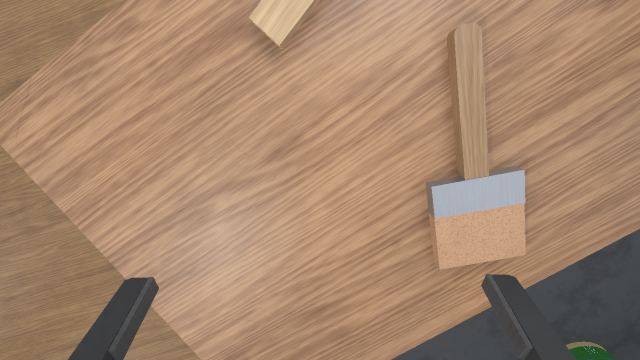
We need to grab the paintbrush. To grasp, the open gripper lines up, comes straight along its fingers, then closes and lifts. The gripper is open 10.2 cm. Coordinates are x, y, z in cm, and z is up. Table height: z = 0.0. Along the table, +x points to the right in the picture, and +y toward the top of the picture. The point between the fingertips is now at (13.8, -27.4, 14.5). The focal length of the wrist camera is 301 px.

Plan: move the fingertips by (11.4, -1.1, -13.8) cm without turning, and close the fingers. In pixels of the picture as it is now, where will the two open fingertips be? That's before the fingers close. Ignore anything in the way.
(401, 190) and (534, 189)

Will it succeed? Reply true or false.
true
